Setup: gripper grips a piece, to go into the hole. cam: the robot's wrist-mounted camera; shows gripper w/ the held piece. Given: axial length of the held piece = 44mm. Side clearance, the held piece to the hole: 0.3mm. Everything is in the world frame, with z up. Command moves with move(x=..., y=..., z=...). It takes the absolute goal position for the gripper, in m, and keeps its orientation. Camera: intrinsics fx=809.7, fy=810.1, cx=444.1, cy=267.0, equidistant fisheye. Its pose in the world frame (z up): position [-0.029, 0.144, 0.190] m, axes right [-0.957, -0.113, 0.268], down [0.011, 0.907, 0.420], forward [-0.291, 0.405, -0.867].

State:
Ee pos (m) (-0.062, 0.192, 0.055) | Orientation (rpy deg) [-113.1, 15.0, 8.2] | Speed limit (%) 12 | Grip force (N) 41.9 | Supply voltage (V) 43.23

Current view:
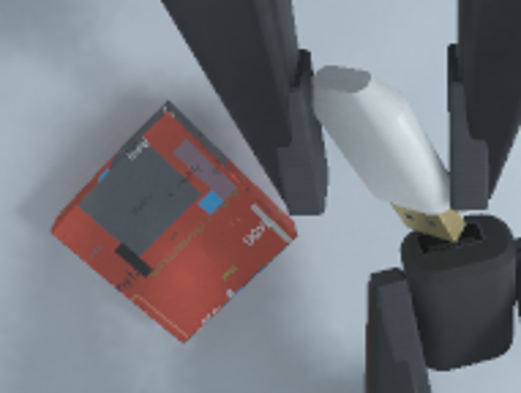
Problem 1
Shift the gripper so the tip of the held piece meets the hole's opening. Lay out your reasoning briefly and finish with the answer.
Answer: Now at (-0.062, 0.192, 0.055)
Move by (-0.003, 0.003, 0.000)
x: -0.062 - 0.003 = -0.065
y: 0.192 + 0.003 = 0.195
z: 0.055 + 0.000 = 0.055
Answer: move(x=-0.065, y=0.195, z=0.055)
